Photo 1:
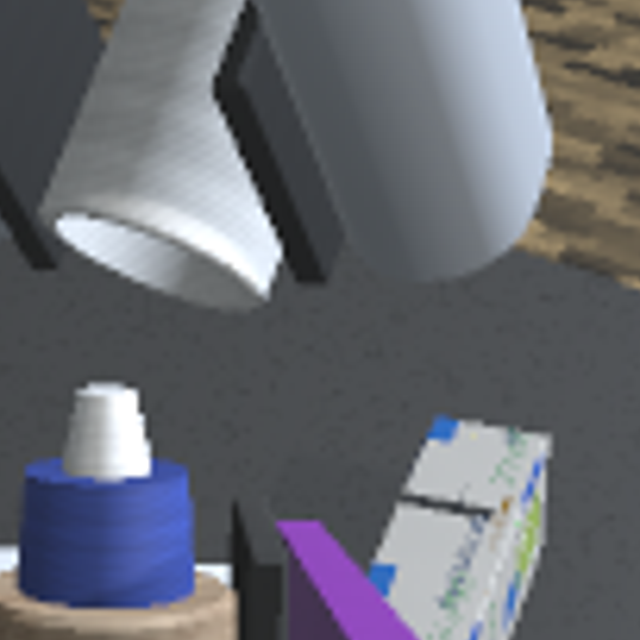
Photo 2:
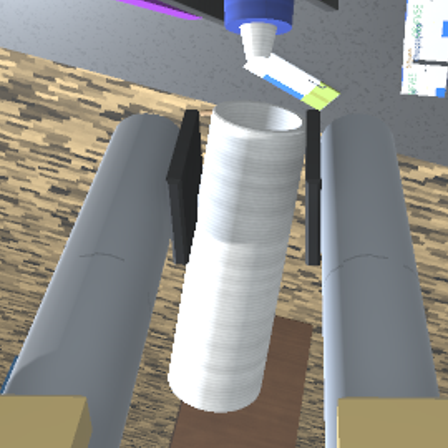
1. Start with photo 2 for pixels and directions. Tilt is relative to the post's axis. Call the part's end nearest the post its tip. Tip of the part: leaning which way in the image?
Right
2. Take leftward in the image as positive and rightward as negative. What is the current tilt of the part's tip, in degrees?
-8.7°
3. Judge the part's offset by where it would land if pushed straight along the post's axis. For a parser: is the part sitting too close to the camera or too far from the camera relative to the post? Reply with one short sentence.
It is too far from the camera.
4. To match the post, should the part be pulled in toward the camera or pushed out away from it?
Pulled in
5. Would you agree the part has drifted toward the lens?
No
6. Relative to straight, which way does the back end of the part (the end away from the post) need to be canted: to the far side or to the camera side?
Camera side
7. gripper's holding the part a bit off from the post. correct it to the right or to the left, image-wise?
to the left
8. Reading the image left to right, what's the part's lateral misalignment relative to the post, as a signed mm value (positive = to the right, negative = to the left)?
+0.8 mm
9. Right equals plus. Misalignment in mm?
0.8 mm
